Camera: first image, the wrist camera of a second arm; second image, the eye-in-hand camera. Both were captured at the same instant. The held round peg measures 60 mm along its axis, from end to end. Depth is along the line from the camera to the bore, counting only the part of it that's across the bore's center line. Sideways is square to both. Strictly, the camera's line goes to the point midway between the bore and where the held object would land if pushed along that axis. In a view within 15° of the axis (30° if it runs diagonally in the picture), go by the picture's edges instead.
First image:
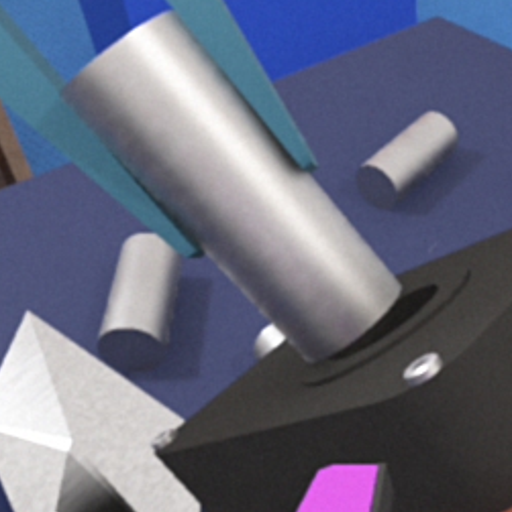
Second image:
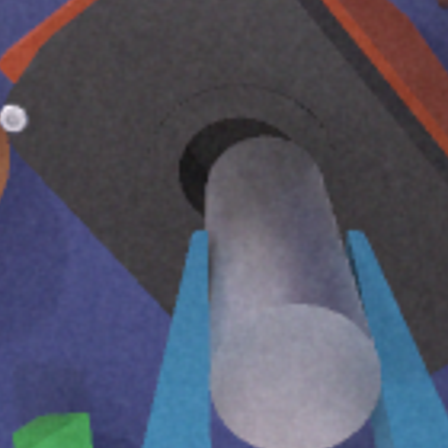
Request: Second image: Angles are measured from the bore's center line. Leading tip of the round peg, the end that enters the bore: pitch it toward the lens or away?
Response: Toward the lens
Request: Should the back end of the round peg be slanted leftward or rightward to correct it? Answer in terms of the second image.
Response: It should be slanted leftward.
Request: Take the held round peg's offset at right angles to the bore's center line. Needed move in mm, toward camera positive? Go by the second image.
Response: 2 mm
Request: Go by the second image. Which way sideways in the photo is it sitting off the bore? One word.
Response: right
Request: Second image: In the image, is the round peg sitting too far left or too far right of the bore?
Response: Right
